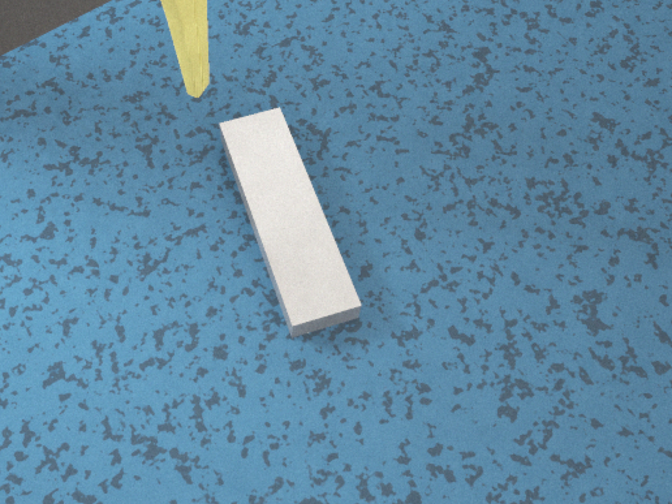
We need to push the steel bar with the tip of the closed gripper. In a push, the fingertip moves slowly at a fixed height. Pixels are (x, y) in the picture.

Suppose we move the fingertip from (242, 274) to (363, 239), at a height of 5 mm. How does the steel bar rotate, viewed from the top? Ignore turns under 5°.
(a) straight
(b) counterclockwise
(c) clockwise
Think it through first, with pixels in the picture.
In the picture, it goes mostly right.
The center of mass is at (285, 215).
The push's line passes below the center of mass.
Pushing right, below the center of mass, turns it counterclockwise.
Answer: b
